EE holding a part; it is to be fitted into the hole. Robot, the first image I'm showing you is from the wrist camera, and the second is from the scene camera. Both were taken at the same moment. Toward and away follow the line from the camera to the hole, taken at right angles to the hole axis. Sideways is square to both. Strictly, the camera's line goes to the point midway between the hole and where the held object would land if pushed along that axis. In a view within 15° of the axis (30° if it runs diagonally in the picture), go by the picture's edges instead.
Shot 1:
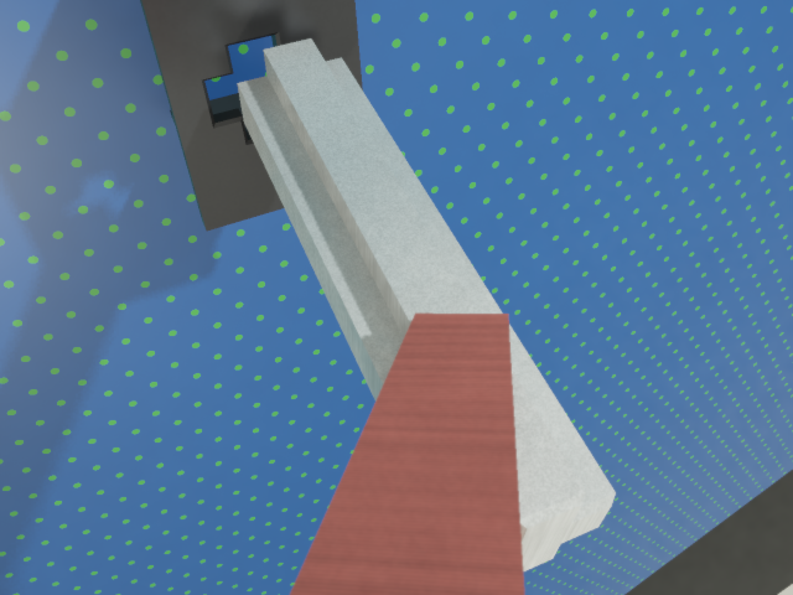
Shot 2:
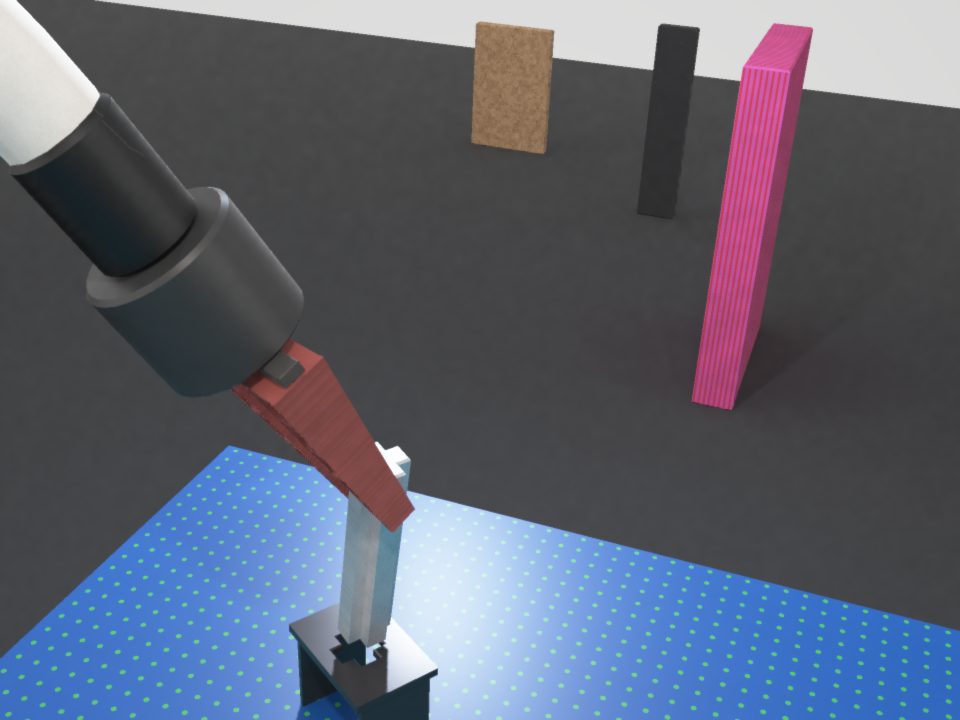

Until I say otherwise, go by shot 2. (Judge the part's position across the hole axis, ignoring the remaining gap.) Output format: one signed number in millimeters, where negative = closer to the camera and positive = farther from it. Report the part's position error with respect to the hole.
5
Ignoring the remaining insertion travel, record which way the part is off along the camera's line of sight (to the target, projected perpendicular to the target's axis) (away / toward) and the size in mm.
Away, 5 mm
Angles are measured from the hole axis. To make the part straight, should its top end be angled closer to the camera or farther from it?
It should be angled farther from the camera.
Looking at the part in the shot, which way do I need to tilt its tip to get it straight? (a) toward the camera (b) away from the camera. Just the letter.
a
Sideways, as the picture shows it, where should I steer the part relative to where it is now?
Further left
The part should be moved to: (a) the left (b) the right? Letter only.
a
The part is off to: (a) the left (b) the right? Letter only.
b
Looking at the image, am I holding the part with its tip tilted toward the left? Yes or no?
Yes
